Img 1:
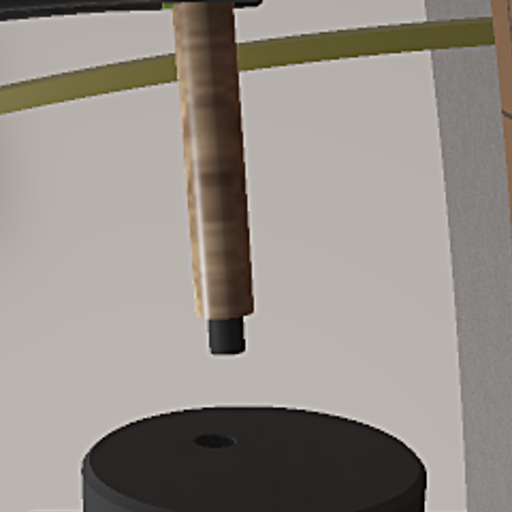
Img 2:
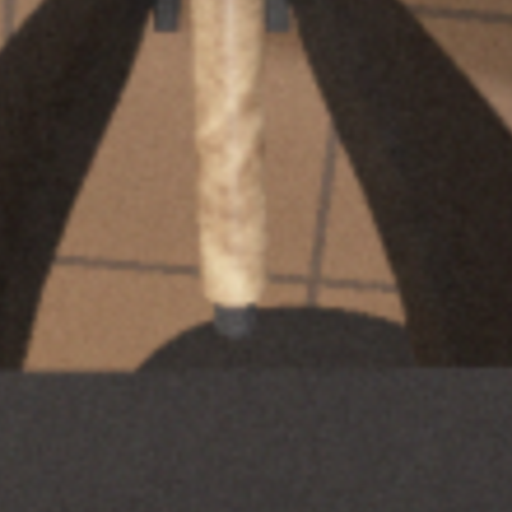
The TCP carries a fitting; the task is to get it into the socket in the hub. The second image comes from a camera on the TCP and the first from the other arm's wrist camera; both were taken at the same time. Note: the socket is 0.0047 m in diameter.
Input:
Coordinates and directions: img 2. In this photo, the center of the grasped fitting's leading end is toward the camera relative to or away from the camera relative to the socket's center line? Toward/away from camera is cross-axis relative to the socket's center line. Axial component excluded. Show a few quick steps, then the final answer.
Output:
Img 2: tip at (235, 325), socket at (261, 422)
Img 1: tip at (227, 351), socket at (214, 440)
Let g be the gap along the axis, d the offset away from img 2's camera, and s the offset to the right in img 2
s ≈ -2.7 mm
In img 2 it looks 9.3 mm out along the axis: 0.84 g + 0.55 d = 9.3
In img 1 it looks 1.4 mm across the axis (right is positive): 1.0 d = 1.4
Solving: g = 10.2 mm, d = 1.4 mm
Final answer: away
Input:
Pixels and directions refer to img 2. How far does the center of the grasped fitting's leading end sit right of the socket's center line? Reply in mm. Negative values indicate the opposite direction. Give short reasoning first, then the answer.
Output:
Tip at (235, 325), socket at (261, 422)
Gap along the axis ≈ 10.2 mm
Pushed straight in, it lands at (235, 414)
Its miss has a component of 26.1 px left
Scale that way ≈ 9.7 px/mm
Offset = 26.1 / 9.7 = 2.7 mm
Final answer: -2.7
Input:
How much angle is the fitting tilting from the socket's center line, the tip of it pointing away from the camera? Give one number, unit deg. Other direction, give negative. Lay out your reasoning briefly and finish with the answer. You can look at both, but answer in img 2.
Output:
If it were straight, the fitting would be seen about 60° from end-on
It's seen about 56° from end-on
Its back end leans 60 - 56 = 4° toward the camera, so its tip points away from the camera
Final answer: +4
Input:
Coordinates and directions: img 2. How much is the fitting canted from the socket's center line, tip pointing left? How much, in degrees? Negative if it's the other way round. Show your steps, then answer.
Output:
Tip at (235, 325)
30 mm back along its center line: (228, 57)
If it were straight, that would be at (237, 48)
The difference has a component of 8.6 px left
At about 10.27 px/mm, that's 8.6 / 10.27 = 0.8 mm
Its back end leans asin(0.8 / 30) = 2° that way, so its tip points right
Final answer: -2
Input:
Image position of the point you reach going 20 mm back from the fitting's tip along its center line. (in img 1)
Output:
(216, 182)
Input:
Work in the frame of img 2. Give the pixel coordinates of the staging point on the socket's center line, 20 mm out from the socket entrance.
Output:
(262, 244)
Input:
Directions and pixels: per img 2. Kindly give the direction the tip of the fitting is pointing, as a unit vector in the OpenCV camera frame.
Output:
[0.02, 0.95, 0.30]
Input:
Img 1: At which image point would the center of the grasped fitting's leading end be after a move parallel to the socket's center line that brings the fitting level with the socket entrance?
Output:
(226, 433)
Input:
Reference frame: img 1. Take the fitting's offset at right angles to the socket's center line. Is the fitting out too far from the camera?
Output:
Yes
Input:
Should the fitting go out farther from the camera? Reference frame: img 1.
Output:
No
